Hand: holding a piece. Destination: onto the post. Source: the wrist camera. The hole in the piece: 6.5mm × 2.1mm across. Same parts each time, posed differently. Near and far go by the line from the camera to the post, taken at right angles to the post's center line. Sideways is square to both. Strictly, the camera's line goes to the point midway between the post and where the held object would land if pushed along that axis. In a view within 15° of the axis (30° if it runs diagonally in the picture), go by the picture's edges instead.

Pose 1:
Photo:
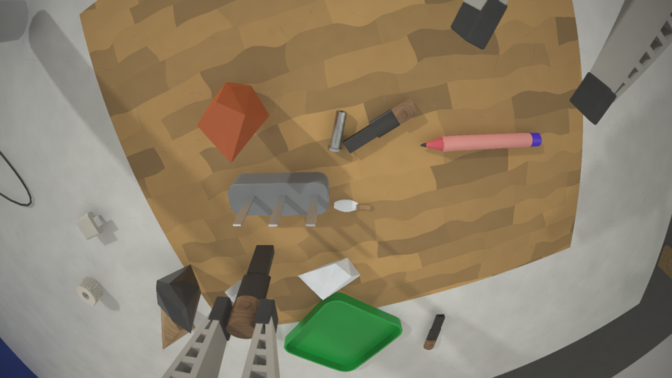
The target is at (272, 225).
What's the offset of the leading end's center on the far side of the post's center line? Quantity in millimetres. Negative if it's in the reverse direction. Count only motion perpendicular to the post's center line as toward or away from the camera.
0.0
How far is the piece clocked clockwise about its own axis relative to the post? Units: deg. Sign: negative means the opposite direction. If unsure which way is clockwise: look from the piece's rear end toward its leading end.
0
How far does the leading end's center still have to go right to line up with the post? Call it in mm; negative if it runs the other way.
0.0
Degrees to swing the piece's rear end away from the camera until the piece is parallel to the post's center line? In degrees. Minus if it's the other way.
0

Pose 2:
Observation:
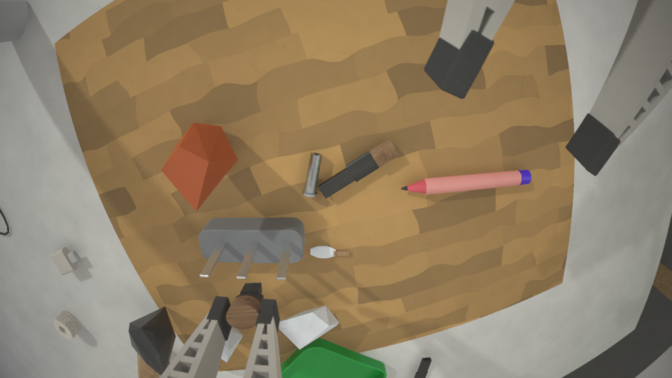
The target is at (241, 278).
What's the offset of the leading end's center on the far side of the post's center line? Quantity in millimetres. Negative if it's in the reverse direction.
+2.0
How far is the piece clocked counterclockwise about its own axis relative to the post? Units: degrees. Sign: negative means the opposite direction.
+1
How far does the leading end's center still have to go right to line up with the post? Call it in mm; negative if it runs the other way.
-8.7
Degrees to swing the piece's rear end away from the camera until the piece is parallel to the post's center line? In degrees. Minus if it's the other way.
+27

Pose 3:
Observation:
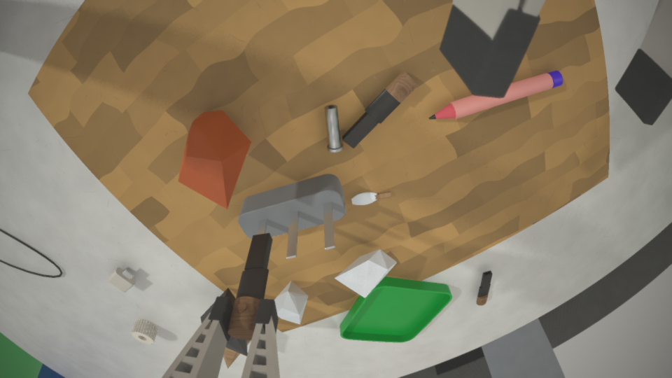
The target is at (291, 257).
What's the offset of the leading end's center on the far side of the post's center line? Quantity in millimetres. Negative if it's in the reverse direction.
-16.6
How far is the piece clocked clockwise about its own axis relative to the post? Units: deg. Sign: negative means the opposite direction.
+5
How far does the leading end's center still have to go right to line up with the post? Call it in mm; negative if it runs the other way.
+17.8
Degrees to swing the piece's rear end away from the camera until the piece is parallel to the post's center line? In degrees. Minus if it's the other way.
-1

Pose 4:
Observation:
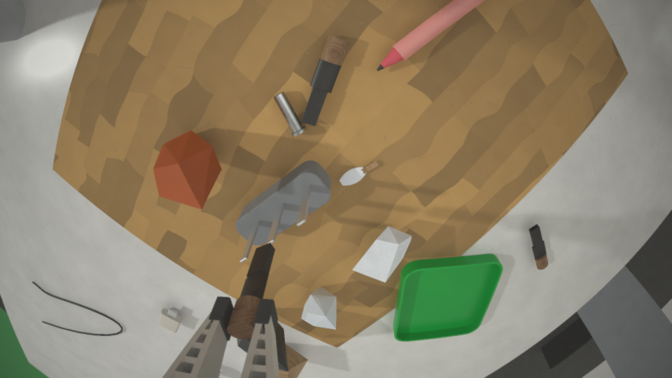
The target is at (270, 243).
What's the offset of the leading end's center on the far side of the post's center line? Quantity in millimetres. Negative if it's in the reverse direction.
-1.1
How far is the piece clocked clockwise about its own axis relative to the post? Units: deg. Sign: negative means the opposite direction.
+11
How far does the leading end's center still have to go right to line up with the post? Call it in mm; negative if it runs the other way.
+1.7
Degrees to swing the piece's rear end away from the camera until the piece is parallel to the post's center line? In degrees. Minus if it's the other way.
+3

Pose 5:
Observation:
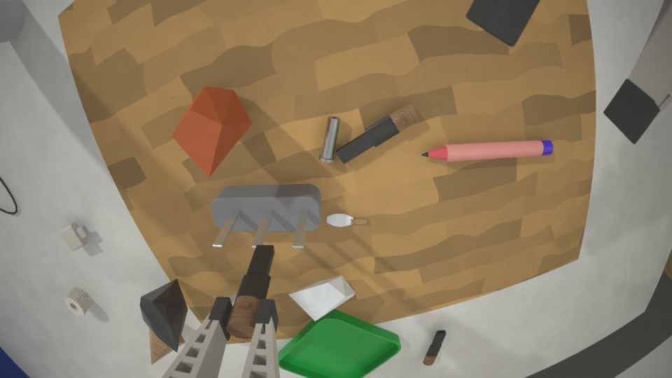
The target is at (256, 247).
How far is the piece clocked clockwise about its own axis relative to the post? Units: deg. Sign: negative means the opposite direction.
0
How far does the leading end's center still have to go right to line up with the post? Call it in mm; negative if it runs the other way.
-5.3
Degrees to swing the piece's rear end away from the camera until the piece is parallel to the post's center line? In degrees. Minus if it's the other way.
0
